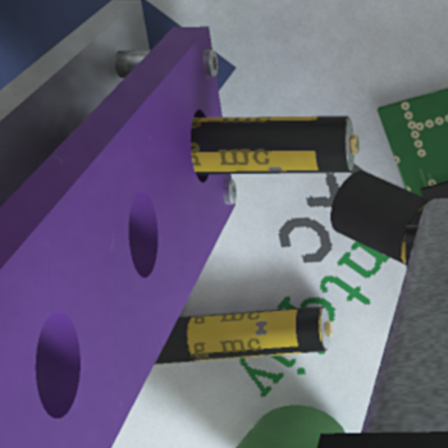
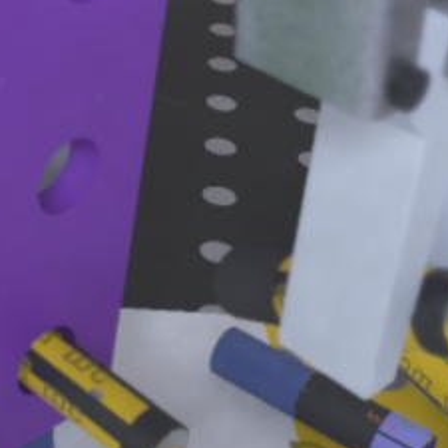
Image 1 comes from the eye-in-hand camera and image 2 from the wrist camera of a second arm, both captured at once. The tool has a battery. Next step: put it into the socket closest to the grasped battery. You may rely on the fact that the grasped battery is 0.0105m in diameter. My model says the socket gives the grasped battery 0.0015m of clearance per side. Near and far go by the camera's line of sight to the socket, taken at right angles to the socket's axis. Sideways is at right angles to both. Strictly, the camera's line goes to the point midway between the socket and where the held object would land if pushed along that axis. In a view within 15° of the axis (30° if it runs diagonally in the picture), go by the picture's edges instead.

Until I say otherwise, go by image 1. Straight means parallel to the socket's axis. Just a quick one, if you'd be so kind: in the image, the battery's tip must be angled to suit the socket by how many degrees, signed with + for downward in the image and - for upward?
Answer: +23°
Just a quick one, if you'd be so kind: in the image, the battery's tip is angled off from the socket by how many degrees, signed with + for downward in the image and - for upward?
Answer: -23°
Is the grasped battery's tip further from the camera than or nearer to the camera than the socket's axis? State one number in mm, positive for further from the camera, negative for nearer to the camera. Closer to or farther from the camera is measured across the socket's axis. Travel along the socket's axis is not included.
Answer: 0.6
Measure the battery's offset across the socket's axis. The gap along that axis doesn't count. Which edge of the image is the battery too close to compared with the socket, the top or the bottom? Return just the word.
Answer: top
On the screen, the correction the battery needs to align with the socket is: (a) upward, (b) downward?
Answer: (b) downward
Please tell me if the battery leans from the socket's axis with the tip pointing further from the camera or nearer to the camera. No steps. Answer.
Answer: Further
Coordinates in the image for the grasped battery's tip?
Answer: (349, 201)
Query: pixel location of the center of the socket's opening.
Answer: (143, 234)
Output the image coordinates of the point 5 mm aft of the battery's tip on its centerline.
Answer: (375, 213)
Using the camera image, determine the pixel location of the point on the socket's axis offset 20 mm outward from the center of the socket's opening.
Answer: (272, 232)
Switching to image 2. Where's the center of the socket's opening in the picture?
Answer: (69, 176)
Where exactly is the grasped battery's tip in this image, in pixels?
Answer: (242, 282)
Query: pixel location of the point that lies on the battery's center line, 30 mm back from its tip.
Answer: (392, 304)
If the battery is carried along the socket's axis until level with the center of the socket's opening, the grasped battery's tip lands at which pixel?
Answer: (85, 182)
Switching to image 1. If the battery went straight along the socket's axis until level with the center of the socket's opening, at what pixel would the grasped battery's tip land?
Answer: (144, 203)
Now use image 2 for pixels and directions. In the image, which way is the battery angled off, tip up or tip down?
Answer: Tip down
